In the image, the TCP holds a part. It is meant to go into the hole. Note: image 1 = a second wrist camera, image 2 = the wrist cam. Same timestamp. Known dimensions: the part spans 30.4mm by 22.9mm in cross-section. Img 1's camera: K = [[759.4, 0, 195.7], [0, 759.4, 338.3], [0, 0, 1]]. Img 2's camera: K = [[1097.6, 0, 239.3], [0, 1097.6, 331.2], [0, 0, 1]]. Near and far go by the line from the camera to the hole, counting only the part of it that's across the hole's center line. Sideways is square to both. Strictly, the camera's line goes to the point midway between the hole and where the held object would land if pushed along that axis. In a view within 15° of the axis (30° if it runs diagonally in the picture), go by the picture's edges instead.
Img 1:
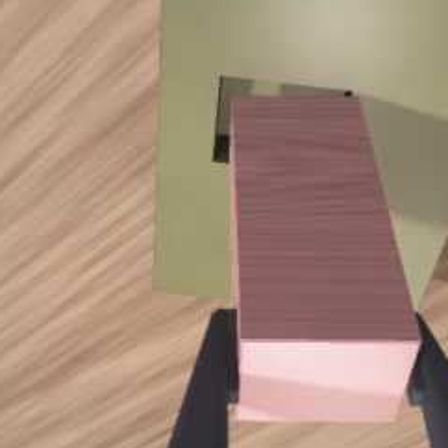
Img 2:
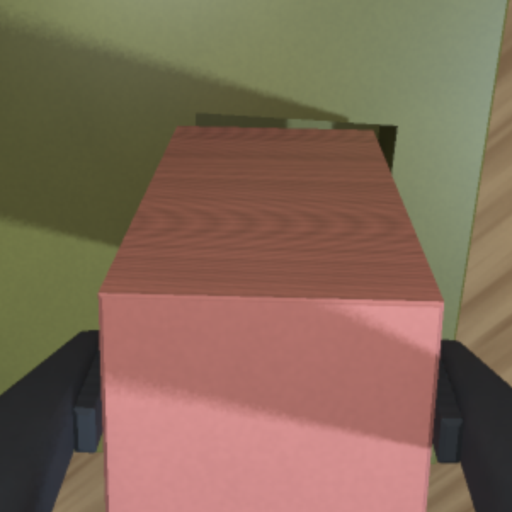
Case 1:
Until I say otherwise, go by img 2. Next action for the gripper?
Swing the part's back end 5 degrees right and 3 degrees away from the camera, pivoting on its tip. Roll it 3 degrees clockwise, as seen from its back end. Move the part 2.8 mm right and 1.5 mm away from the camera. Then push it straight in.
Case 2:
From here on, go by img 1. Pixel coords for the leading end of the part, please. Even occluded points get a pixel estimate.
(290, 136)
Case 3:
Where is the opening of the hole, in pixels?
(278, 128)
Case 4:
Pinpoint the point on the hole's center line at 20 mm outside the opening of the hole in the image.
(275, 173)
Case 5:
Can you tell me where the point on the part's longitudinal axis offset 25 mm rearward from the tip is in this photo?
(298, 197)
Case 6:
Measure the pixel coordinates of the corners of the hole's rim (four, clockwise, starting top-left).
(219, 75), (352, 91), (332, 176), (212, 161)
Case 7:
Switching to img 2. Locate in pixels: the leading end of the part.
(273, 199)
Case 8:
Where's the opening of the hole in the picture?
(290, 195)
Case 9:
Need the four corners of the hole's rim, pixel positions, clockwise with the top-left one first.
(196, 112), (397, 125), (379, 272), (186, 262)
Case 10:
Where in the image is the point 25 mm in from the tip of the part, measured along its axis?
(271, 243)
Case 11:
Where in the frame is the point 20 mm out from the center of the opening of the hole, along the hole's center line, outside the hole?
(305, 229)
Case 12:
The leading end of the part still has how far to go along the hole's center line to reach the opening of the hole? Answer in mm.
3.2 mm
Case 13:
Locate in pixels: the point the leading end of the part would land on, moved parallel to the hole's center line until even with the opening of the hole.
(271, 194)
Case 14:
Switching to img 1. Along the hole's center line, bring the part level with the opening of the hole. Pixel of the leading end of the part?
(291, 129)
